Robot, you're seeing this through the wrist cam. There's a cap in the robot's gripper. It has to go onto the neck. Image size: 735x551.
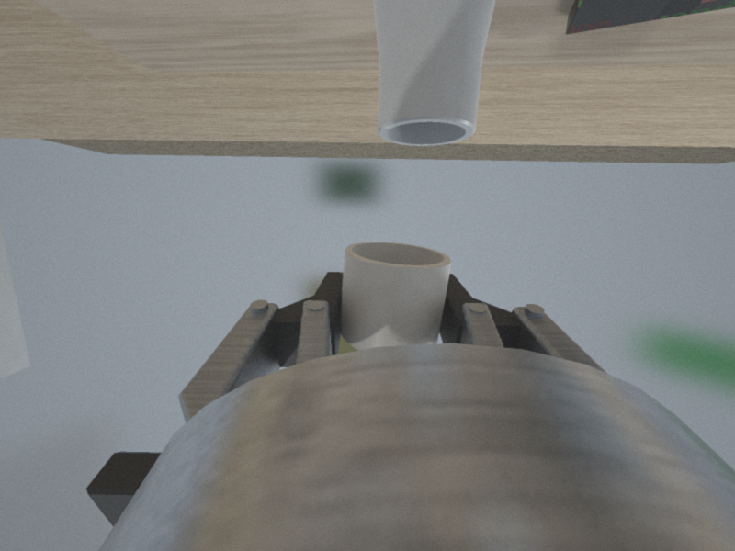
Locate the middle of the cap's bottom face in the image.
(397,252)
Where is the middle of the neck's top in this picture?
(424,134)
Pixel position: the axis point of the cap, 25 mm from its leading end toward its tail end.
(389,325)
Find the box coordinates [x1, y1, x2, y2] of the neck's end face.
[379, 119, 472, 145]
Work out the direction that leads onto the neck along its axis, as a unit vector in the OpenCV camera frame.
[0.03, -0.98, -0.19]
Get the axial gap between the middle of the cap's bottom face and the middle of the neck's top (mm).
33.0 mm
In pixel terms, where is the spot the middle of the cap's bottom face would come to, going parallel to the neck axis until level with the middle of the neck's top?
(403,137)
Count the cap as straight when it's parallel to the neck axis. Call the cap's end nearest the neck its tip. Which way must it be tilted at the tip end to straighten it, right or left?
left
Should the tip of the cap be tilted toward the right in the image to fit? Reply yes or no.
no
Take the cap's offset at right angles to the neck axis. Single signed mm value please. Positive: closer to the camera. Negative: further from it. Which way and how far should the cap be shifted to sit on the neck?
2.4
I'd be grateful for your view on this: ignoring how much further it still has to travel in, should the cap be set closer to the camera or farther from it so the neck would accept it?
closer
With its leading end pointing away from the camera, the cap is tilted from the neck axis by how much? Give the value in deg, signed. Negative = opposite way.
-6
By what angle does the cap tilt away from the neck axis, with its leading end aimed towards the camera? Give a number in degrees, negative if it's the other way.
+6
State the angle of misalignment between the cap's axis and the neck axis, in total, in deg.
7°
